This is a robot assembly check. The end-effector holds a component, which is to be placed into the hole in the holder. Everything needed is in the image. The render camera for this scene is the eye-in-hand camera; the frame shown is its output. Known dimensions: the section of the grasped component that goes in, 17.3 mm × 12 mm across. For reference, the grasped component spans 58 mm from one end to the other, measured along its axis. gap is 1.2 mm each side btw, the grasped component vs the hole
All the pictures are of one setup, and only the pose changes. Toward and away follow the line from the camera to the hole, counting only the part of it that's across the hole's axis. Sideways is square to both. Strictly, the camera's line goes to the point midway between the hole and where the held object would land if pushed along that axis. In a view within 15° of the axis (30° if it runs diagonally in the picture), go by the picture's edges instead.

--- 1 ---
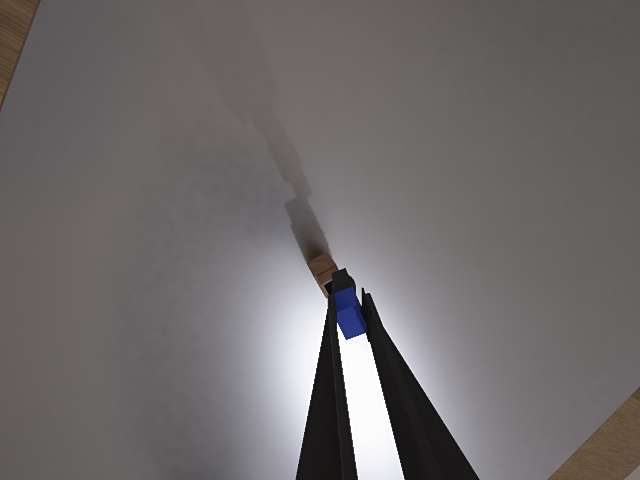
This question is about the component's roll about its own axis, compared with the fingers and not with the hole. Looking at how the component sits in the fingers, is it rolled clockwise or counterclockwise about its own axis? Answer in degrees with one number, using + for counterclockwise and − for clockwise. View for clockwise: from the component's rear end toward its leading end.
+22
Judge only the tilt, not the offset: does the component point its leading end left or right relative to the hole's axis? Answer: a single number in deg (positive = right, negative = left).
+12
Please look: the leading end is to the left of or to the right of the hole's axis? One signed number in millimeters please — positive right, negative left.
+9.6
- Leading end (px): [342, 278]

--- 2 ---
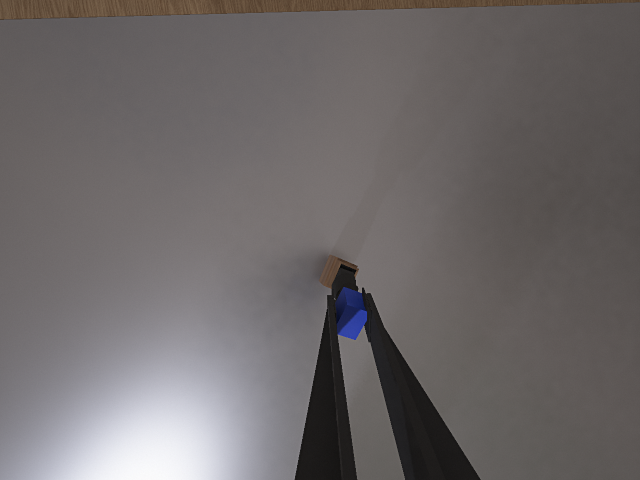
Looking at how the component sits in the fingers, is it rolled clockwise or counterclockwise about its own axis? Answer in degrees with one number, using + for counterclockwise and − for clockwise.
-25
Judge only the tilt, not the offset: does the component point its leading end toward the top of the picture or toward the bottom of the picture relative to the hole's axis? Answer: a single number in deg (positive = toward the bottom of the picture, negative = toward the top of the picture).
-21
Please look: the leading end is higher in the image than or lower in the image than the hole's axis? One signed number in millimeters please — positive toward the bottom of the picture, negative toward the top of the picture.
+1.3
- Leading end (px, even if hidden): [342, 278]

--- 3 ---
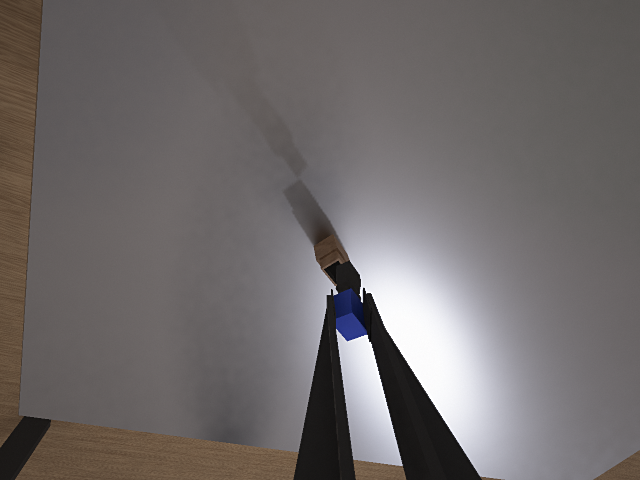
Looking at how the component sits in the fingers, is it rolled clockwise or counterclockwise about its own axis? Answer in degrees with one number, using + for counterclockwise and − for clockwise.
+31
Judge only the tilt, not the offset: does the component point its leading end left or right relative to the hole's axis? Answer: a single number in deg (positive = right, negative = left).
+11
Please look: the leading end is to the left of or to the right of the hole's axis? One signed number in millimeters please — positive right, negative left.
+9.5
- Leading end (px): [348, 270]

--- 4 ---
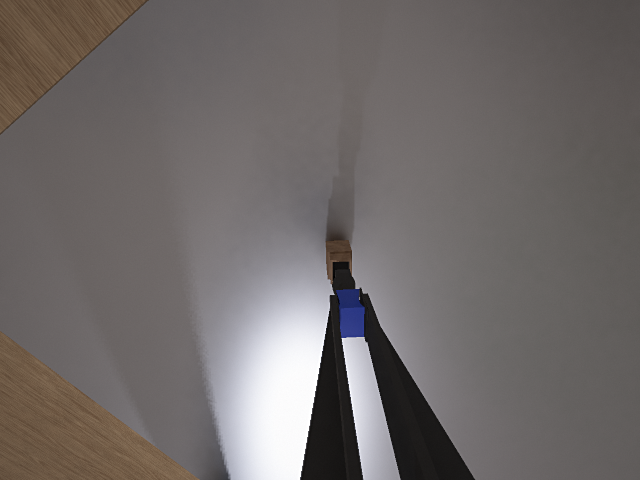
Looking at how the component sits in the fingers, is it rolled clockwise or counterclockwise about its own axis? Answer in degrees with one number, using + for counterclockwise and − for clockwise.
0
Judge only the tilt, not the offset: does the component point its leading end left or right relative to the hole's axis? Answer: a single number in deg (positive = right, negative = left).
0
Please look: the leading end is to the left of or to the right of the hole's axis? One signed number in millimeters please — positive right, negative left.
0.0
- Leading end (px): [342, 278]

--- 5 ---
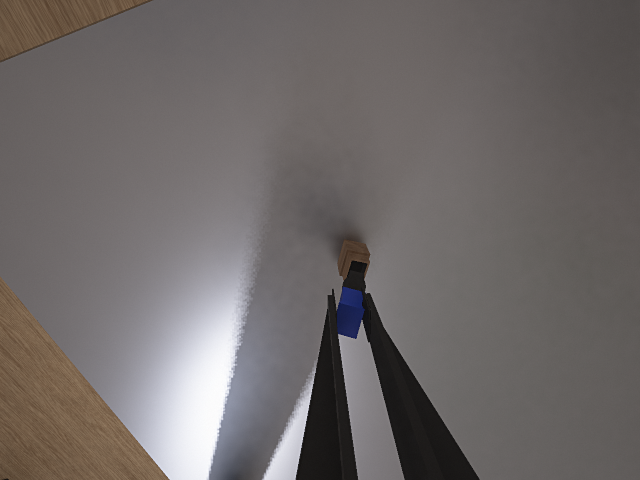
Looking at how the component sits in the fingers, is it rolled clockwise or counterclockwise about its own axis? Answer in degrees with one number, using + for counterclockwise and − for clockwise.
-13
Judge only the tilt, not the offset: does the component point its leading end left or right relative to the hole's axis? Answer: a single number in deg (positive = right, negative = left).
+11
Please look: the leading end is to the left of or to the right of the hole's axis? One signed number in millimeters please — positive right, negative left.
-3.5
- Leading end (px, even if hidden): [355, 280]
